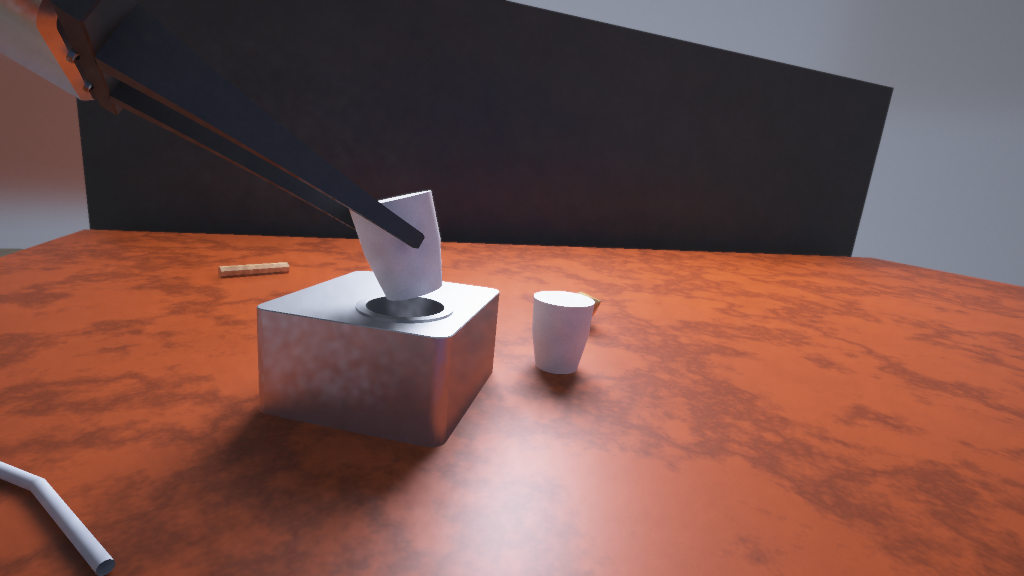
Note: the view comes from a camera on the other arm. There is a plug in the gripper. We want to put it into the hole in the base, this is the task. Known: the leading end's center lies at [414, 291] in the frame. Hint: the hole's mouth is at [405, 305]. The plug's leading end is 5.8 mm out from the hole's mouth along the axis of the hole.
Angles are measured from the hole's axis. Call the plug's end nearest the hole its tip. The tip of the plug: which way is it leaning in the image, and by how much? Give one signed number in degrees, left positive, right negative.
-17°
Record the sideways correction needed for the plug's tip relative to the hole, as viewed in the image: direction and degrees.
Left, 17°
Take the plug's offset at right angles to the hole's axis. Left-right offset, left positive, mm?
-3.5 mm
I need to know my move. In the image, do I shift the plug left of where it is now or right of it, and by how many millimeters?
Left of it, 3.5 mm
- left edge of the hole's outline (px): [365, 304]
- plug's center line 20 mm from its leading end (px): [402, 245]
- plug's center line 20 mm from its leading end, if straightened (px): [417, 244]
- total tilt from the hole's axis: 17 degrees
